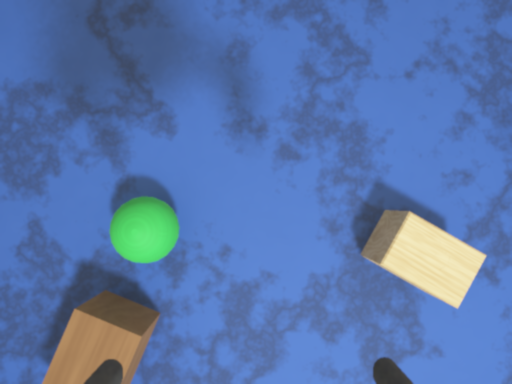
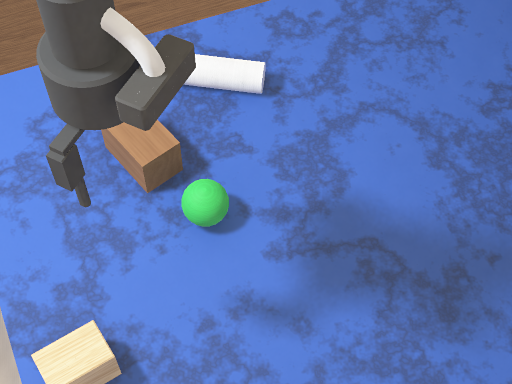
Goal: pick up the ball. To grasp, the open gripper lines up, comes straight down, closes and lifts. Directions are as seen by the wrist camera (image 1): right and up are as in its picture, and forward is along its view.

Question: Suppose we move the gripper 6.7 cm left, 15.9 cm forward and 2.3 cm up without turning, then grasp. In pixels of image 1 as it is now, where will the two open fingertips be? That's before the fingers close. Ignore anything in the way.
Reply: (113, 236) and (216, 236)

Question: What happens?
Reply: It's held firmly, and lifts cleanly.

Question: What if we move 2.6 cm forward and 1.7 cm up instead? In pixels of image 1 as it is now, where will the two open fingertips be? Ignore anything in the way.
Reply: (150, 293) and (350, 292)

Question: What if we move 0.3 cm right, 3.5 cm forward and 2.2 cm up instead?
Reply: (162, 276) and (351, 275)

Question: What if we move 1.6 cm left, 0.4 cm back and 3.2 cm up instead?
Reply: (66, 274) and (322, 274)

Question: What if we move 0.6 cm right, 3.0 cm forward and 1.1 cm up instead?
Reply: (167, 306) and (362, 306)

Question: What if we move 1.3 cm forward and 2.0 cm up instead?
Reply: (138, 297) and (359, 296)
